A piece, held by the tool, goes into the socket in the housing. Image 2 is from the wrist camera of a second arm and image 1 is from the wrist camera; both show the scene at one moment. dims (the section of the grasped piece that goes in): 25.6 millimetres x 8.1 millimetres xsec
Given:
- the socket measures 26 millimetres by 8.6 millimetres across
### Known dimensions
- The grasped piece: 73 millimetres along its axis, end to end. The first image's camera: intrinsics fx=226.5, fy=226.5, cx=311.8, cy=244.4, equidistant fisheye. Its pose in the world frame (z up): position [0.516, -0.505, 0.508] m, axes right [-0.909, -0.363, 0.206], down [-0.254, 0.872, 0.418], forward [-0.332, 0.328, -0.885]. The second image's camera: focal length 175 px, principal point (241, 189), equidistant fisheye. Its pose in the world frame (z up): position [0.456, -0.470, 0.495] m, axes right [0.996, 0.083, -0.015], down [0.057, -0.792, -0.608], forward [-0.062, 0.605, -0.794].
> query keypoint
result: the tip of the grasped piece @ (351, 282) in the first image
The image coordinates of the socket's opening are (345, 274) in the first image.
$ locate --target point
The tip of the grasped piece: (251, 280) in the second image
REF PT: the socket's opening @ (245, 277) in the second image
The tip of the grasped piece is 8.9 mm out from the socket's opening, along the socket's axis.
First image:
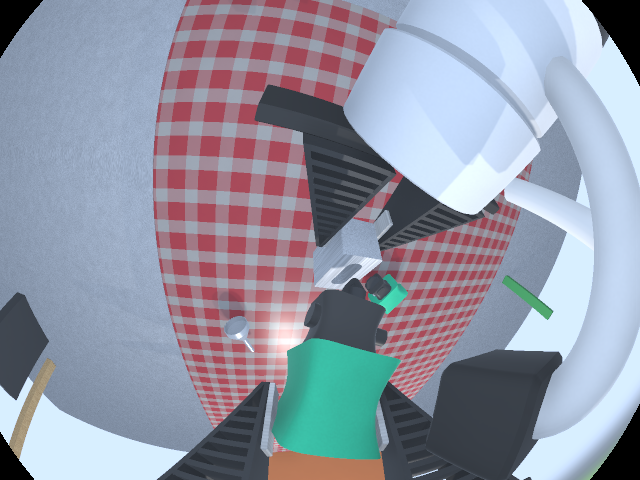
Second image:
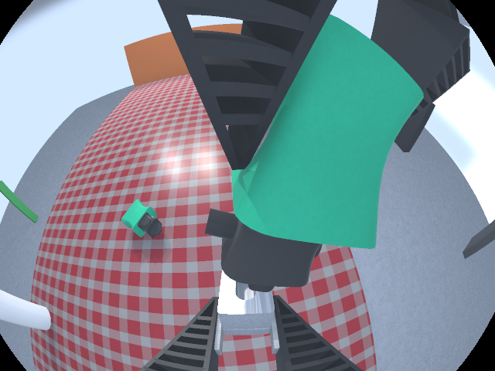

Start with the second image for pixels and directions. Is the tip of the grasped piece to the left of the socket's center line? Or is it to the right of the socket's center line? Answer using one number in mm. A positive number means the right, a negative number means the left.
2.7
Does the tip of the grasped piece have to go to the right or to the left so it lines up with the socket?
left
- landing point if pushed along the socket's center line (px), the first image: (349, 266)
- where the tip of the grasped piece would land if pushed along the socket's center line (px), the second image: (251, 293)
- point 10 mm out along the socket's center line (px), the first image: (347, 292)
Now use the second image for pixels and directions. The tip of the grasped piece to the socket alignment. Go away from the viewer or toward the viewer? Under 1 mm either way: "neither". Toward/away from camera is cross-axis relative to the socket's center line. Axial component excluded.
away
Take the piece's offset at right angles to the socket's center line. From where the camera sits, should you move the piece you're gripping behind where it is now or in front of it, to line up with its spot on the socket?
Behind
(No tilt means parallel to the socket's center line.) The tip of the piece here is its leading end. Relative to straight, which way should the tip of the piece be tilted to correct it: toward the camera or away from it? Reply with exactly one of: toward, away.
away
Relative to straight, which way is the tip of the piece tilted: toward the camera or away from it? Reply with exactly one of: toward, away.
toward
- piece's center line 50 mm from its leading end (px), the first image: (327, 386)
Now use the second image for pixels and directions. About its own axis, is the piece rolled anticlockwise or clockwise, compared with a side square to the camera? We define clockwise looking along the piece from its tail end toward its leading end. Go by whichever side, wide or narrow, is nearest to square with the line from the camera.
anticlockwise
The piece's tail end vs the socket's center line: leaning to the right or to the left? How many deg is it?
right, 17°
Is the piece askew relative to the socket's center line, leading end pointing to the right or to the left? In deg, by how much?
left, 17°
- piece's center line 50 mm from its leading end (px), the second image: (302, 152)
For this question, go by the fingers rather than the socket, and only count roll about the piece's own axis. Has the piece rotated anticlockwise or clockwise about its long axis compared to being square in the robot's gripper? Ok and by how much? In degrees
clockwise, 20°
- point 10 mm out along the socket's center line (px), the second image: (244, 262)
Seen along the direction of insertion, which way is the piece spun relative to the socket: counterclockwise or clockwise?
It's spun counterclockwise.
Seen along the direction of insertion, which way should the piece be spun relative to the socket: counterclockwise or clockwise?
It should be spun clockwise.
